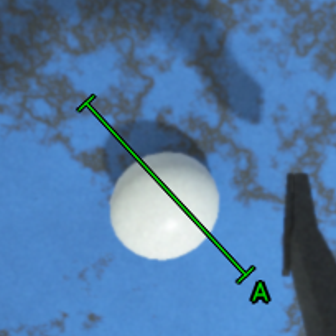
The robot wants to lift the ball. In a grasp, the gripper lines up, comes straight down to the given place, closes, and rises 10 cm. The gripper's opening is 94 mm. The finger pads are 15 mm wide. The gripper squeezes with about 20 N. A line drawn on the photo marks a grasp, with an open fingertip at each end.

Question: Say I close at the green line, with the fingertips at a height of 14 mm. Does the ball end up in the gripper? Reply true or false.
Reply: true
